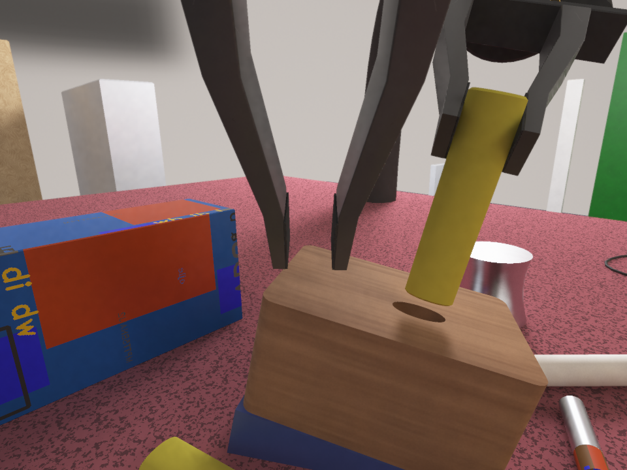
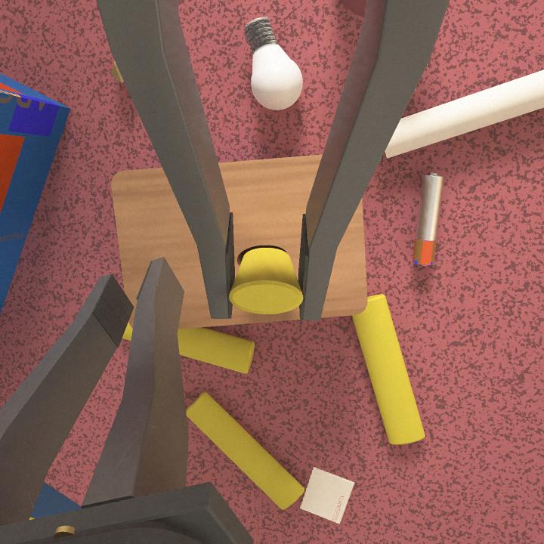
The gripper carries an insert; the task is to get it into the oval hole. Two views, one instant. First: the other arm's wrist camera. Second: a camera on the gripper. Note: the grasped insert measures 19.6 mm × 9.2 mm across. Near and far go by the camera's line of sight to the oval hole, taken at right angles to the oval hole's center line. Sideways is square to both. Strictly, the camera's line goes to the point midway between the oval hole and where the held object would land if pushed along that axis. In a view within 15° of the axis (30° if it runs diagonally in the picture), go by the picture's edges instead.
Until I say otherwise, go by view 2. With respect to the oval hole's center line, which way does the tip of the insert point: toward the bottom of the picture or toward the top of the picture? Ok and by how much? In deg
0.0°

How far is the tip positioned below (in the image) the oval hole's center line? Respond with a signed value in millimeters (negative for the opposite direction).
-1.0

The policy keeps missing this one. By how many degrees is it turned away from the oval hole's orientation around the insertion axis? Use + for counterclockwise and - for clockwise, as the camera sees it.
-5.8°
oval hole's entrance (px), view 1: (418, 311)
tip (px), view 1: (427, 298)
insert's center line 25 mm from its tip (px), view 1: (447, 242)
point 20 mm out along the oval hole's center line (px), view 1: (433, 268)
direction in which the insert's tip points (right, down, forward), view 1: [-0.20, 0.93, 0.32]
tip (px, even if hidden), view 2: (266, 258)
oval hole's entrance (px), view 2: (262, 258)
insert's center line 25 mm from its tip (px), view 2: (266, 267)
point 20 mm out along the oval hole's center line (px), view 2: (262, 265)
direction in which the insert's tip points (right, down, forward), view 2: [-0.01, -0.15, 0.99]
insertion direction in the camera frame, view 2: [-0.01, -0.15, 0.99]
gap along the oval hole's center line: 6.7 mm
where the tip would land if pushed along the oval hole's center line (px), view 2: (266, 256)
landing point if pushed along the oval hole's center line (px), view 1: (423, 312)
